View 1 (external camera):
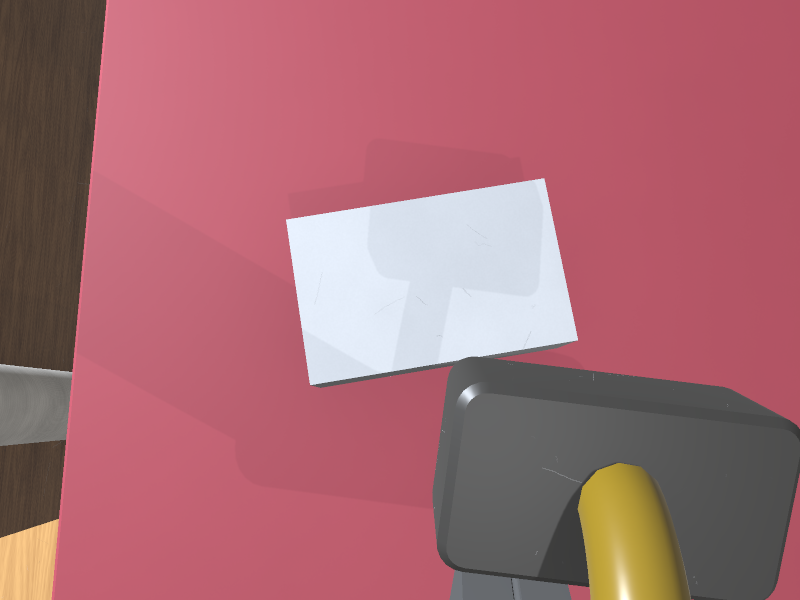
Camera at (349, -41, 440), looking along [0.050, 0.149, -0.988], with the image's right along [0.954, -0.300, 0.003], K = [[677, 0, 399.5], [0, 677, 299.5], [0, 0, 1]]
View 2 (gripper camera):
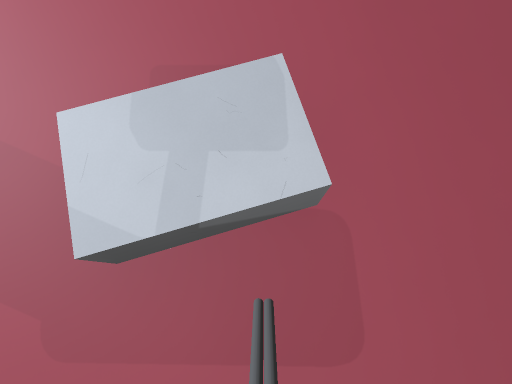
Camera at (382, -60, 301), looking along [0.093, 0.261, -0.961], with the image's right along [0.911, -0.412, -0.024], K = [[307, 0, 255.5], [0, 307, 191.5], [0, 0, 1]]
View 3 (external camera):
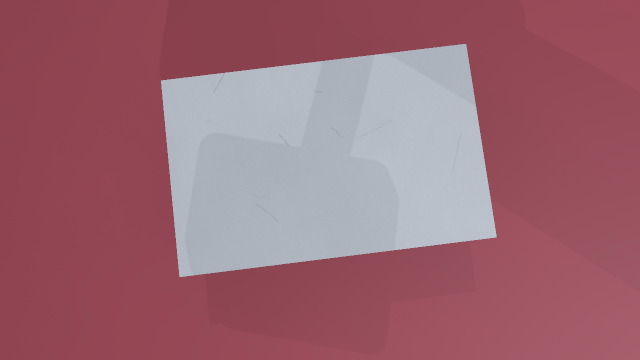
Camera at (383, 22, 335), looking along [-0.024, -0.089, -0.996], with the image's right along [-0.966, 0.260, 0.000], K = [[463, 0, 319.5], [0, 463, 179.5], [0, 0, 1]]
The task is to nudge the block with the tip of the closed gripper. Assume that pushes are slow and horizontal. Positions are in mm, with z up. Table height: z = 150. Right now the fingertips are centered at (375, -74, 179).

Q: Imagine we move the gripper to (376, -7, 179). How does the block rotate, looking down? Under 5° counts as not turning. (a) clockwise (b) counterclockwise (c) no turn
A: c
